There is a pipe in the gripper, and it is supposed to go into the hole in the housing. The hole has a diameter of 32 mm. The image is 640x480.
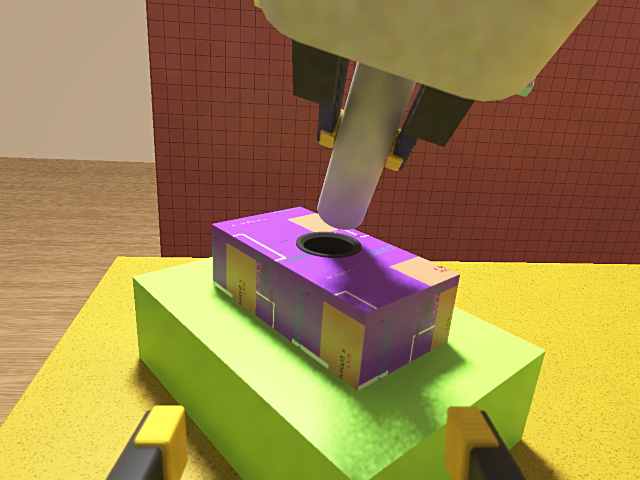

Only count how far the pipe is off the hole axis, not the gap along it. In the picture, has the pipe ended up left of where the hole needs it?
No
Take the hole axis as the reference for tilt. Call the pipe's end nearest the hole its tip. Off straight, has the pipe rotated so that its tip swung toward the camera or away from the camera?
Away from the camera
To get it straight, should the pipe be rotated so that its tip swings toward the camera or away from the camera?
Toward the camera
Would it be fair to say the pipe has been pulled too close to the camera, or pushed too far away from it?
pushed
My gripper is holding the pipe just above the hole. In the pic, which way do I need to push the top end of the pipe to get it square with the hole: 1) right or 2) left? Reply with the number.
2
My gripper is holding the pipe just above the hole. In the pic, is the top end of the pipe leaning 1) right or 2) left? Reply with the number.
1
